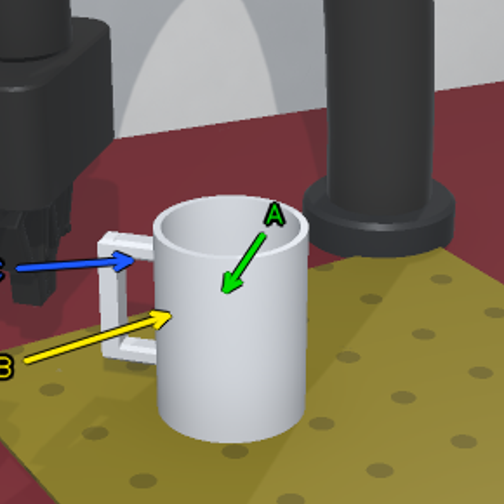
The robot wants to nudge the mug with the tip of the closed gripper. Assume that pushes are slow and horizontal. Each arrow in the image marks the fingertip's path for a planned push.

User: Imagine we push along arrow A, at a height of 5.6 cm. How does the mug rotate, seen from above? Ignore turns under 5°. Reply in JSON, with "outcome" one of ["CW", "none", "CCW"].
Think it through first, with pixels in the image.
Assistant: The push goes from (262, 235) to (226, 289).
In the image, it goes mostly down.
The center of mass is at (218, 326). Projected to the push's height, it's at (217, 299).
The push's line passes through the center of mass.
Pushing down, through the center of mass, slides it with almost no turn.
Answer: {"outcome": "none"}
